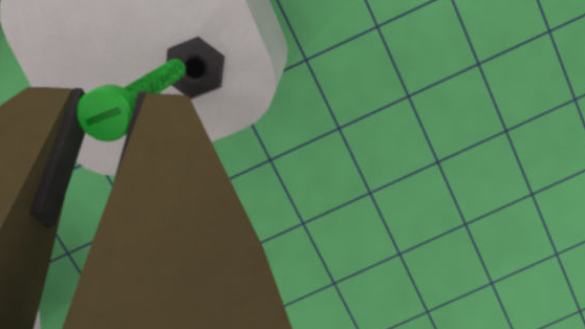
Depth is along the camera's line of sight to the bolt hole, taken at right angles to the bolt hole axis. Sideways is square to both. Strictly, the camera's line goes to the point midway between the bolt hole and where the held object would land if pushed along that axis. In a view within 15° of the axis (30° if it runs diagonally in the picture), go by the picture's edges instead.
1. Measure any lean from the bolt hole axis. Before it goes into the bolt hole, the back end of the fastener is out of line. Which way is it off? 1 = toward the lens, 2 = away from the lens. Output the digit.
2
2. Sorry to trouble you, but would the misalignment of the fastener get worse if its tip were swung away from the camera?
No
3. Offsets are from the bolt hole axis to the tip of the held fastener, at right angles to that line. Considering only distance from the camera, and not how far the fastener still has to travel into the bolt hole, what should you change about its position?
Move it closer to the camera
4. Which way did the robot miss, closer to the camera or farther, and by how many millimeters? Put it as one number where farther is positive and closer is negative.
+2.3 mm
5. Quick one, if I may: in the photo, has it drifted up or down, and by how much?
Up, 1.8 mm
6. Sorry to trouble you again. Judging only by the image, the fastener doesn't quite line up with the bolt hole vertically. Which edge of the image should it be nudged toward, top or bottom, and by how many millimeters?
Bottom, 1.8 mm
